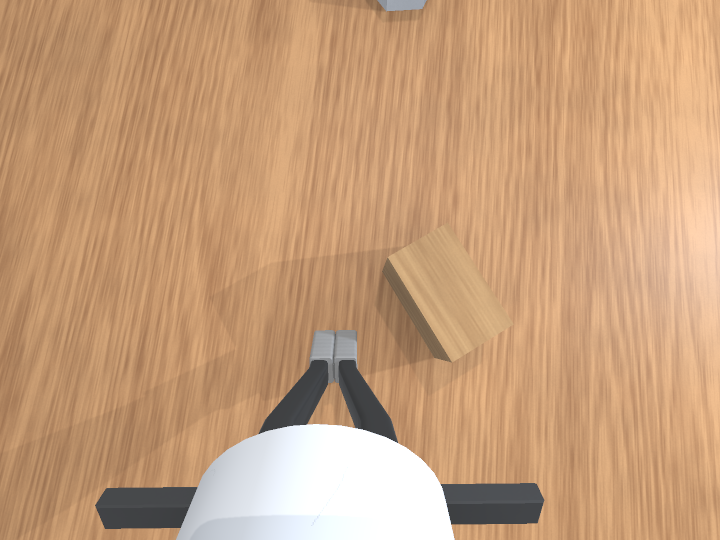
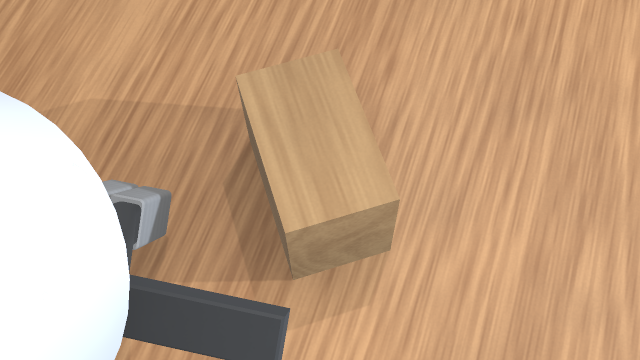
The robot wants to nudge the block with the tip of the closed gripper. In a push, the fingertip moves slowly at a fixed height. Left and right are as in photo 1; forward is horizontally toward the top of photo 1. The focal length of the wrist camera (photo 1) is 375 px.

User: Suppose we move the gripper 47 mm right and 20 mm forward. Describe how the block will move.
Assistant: It slides along with almost no turn.

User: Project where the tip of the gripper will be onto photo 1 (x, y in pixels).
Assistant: (430, 300)

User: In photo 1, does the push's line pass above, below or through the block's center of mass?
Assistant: Through it

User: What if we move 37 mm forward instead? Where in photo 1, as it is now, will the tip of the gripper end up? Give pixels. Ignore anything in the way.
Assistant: (336, 268)

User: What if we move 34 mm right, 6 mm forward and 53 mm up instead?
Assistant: (424, 327)
